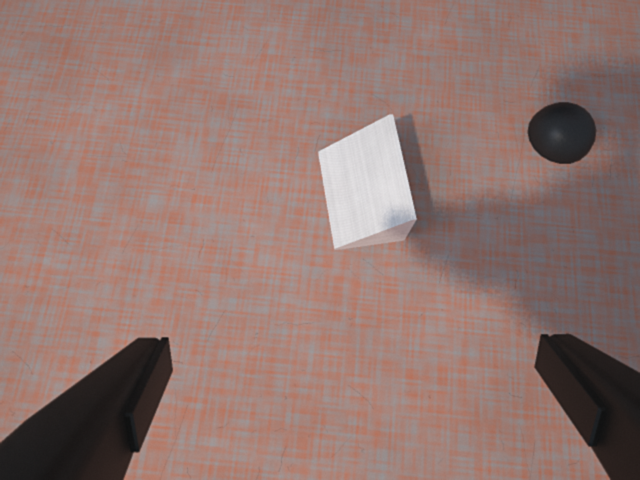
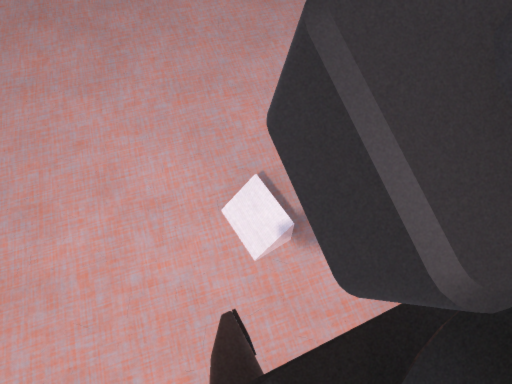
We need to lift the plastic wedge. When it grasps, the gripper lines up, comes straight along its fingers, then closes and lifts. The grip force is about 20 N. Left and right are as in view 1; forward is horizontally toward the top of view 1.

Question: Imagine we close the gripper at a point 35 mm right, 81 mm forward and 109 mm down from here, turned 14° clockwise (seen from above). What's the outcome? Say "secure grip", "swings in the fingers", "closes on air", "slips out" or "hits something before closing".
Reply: closes on air
